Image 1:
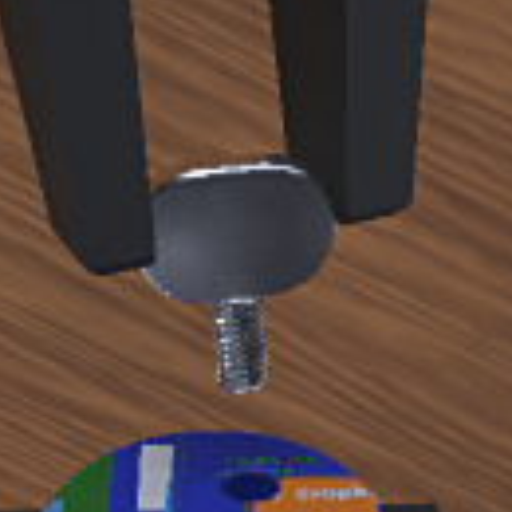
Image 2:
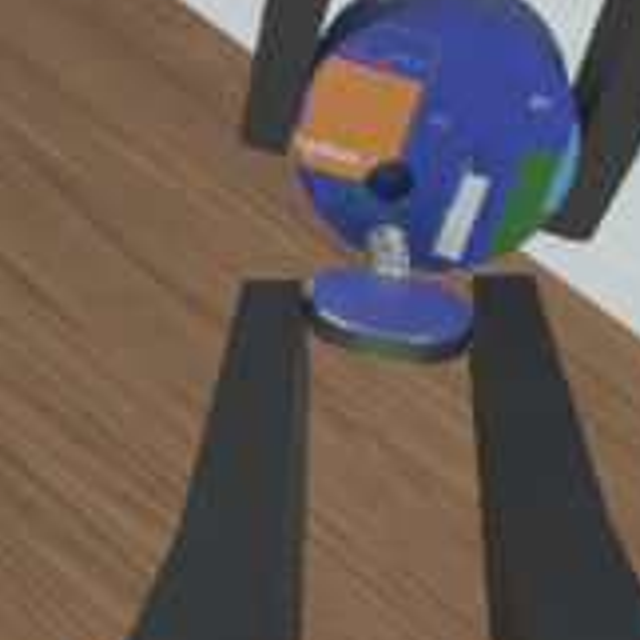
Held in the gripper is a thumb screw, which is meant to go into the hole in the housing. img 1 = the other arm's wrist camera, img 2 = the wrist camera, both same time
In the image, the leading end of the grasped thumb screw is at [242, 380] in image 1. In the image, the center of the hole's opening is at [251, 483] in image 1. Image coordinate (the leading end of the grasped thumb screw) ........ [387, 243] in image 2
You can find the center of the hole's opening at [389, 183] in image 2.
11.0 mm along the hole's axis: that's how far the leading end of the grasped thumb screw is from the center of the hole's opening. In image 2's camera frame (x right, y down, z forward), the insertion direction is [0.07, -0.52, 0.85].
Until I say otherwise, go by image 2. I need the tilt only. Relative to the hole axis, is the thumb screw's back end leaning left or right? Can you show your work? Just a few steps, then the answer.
Tip at [387, 243]
20 mm back along its center line: [389, 332]
If it were straight, that would be at [379, 332]
The difference has a component of 9.7 px right
At about 9.32 px/mm, that's 9.7 / 9.32 = 1.0 mm
Its back end leans asin(1.0 / 20) = 3° that way, so its tip points left
Answer: Right
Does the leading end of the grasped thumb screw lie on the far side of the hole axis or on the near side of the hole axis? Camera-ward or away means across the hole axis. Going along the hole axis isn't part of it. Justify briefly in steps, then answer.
Image 2: tip at [387, 243], hole at [389, 183]
Image 1: tip at [242, 380], hole at [251, 483]
Let g be the gap along the axis, d the offset away from image 2's camera, and s the offset to the right in image 2
s ≈ 0.4 mm
In image 2 it looks 7.0 mm out along the axis: 0.44 g + 0.9 d = 7.0
In image 1 it looks 10.4 mm out along the axis: 0.82 g + 0.55 d - 0.14 s = 10.4
Solving: g = 11.2 mm, d = 2.3 mm
Answer: Far side
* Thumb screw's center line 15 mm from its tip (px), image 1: [234, 242]
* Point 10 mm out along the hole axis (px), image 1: [251, 401]
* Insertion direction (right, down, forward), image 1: [0.01, 0.80, 0.61]
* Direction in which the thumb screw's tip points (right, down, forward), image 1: [0.06, 0.78, 0.62]
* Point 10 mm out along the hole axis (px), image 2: [385, 220]
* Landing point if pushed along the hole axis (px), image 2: [390, 201]
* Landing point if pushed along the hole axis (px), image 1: [242, 471]
